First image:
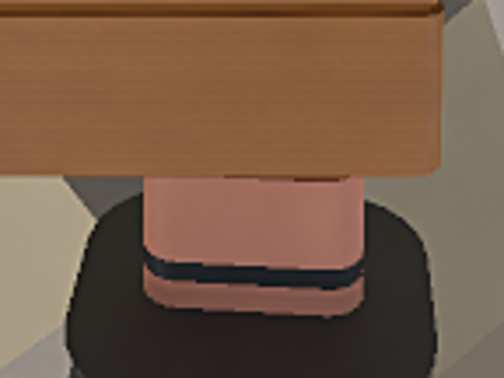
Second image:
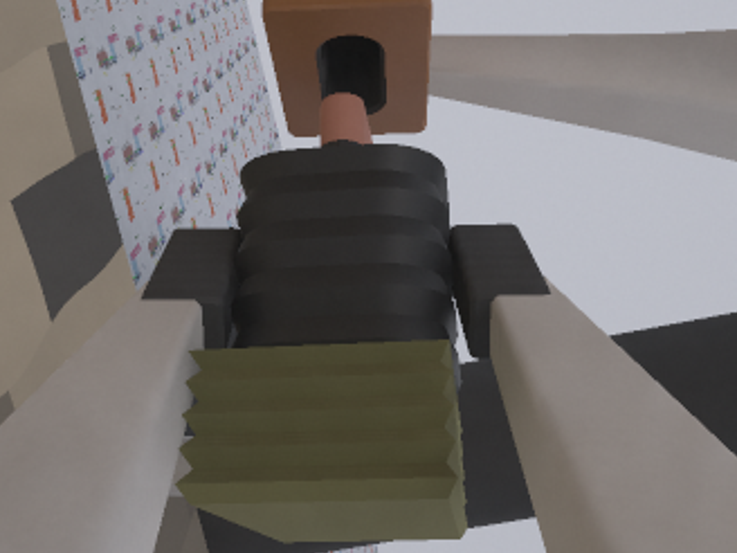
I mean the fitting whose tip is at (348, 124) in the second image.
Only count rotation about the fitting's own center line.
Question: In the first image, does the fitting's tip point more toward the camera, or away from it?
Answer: Toward
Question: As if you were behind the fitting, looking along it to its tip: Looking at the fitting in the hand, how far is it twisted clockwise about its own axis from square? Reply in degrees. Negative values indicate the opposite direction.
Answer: -8
